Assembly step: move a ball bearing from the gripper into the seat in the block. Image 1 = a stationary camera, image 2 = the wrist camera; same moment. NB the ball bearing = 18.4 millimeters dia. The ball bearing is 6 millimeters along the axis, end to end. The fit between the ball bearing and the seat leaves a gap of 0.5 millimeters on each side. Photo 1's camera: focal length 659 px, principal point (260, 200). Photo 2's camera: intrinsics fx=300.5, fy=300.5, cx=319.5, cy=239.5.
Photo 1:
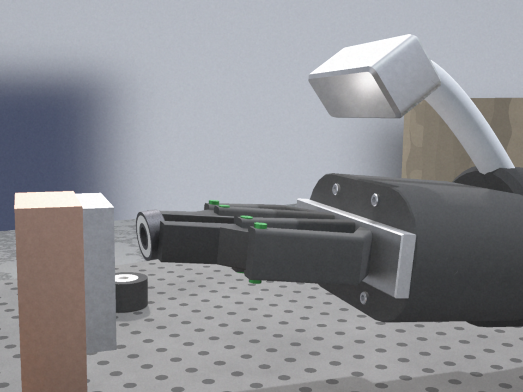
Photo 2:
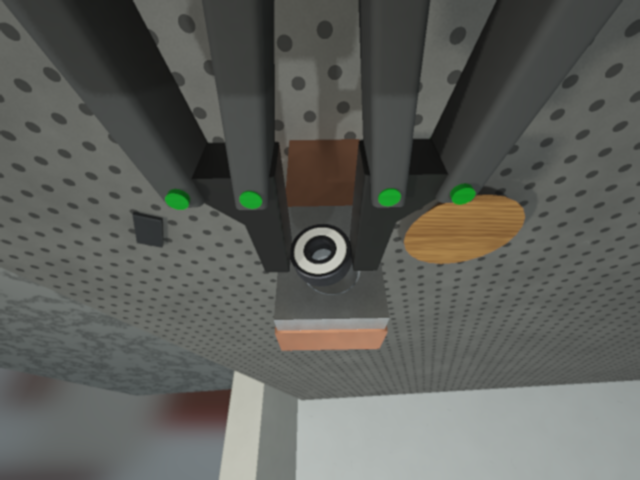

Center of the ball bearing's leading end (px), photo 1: (143, 236)
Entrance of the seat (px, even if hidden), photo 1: (108, 251)
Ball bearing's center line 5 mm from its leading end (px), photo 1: (156, 234)
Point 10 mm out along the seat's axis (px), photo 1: (136, 250)
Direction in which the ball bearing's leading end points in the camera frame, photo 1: [-0.88, 0.14, -0.45]
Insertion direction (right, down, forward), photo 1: [-0.94, 0.04, -0.34]
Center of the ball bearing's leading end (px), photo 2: (322, 258)
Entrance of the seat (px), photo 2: (331, 268)
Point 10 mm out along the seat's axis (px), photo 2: (331, 253)
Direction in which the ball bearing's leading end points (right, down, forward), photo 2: [0.15, 0.50, 0.85]
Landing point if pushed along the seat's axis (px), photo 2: (323, 279)
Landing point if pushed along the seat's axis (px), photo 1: (106, 238)
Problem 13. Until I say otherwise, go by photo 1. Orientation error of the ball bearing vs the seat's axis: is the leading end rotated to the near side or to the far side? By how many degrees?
6.5° to the near side
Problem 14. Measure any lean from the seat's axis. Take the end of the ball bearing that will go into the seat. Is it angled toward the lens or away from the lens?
Toward the lens
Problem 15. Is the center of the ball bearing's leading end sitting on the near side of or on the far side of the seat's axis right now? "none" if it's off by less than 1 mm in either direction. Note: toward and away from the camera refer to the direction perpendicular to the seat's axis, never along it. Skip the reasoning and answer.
Far side
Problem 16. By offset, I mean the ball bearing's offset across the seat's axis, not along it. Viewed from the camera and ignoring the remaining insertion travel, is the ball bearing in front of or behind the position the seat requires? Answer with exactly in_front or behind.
behind
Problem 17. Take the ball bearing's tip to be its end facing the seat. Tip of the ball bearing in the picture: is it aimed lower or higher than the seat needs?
lower
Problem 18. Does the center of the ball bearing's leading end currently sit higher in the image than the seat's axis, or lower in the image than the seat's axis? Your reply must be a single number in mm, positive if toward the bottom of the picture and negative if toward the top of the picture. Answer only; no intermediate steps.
-4.8
